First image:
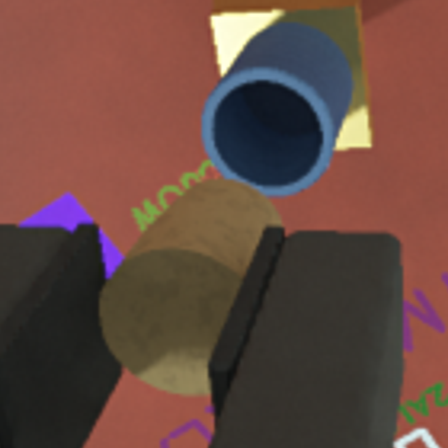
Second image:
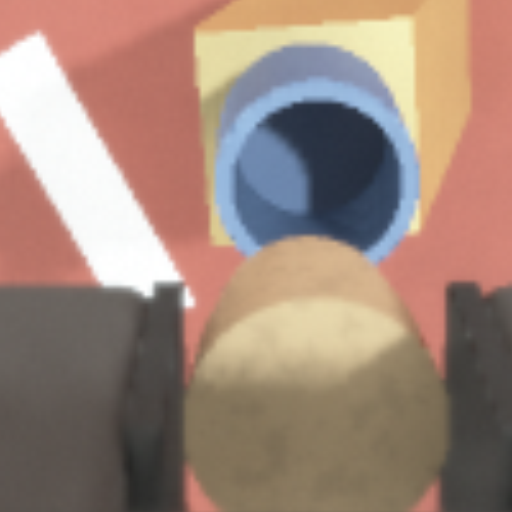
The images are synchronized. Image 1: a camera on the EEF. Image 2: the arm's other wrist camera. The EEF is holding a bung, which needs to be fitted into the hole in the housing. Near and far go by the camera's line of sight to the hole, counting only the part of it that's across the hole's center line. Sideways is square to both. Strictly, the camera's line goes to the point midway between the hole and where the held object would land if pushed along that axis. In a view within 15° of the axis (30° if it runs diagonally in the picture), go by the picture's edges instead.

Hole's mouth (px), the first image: (267, 135)
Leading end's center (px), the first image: (227, 231)
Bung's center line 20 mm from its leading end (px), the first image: (191, 305)
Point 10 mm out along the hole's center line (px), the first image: (256, 157)
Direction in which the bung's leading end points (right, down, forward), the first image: [0.05, -0.54, 0.84]
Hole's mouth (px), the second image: (317, 185)
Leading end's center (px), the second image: (306, 322)
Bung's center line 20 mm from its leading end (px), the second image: (314, 405)
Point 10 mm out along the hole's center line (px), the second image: (320, 207)
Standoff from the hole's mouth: 41.4 mm
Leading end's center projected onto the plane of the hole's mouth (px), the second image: (295, 205)
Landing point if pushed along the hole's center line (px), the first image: (280, 122)
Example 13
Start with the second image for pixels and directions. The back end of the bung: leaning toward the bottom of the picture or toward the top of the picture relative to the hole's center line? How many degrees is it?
0 deg
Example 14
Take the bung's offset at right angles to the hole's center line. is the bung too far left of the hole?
yes
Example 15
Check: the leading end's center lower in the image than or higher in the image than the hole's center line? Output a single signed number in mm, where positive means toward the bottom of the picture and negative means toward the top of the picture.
+2.1
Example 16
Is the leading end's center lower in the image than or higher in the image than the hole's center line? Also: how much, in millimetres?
Lower, 2.1 mm
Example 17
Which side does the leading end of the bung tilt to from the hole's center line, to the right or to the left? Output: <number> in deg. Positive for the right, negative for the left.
0
